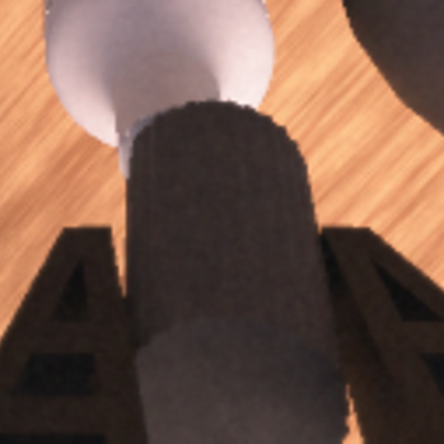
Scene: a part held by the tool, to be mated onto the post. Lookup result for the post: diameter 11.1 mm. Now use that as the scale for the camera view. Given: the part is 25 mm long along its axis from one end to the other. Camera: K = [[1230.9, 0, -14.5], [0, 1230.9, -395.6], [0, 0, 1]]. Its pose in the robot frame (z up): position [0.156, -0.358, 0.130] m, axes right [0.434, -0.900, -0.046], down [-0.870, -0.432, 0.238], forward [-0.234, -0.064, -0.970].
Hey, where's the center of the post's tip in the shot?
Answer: [175, 158]
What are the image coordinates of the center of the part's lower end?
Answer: [216, 177]
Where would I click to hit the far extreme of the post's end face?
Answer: [184, 206]
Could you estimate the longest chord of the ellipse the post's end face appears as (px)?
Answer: 115 px
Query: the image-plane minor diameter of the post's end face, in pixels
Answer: 98 px
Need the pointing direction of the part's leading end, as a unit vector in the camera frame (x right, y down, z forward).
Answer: [0.13, -0.24, 0.96]
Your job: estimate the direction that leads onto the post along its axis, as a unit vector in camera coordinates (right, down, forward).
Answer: [0.05, -0.24, 0.97]
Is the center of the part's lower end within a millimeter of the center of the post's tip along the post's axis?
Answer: No
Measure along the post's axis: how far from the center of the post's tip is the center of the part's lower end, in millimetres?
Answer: 6 mm
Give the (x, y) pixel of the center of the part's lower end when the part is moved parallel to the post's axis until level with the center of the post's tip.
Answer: [208, 134]
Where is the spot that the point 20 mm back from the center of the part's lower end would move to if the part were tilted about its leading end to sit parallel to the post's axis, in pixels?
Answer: [252, 358]
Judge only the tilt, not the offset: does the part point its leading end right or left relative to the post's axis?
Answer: Right
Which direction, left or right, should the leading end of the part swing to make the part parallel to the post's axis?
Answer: Left
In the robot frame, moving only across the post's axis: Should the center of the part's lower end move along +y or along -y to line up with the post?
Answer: +y
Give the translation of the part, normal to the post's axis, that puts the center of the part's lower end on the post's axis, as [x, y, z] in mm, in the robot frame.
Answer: [-3.8, 1.6, 0.0]
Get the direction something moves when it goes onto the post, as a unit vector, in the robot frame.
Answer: [0.00, 0.00, -1.00]
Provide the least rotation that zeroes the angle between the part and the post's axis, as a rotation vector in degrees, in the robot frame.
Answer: [4, 2, 0]
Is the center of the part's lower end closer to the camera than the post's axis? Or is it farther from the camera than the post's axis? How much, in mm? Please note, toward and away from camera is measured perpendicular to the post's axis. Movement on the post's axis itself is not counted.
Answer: Closer, 2 mm
